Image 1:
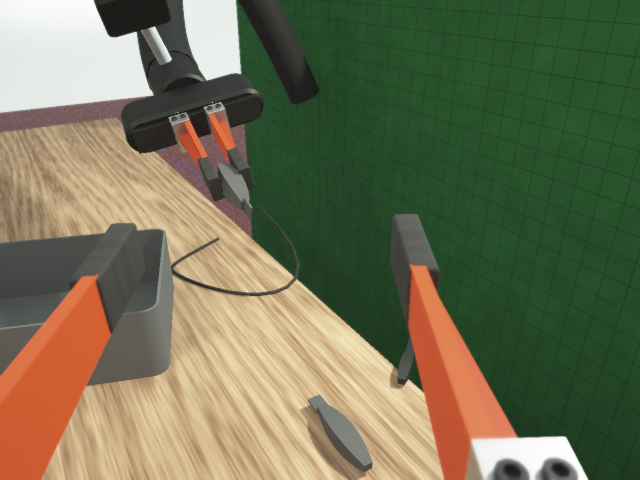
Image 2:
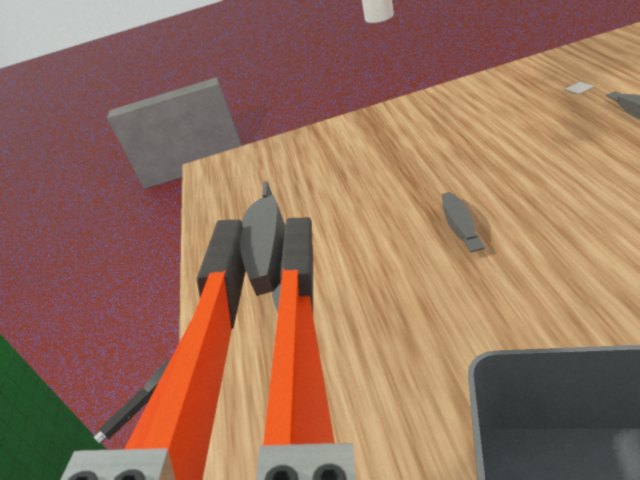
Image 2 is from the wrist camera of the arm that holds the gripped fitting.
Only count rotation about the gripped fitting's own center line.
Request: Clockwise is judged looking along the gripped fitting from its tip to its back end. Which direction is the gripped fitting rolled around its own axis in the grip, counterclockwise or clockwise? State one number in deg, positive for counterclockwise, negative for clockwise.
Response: -15
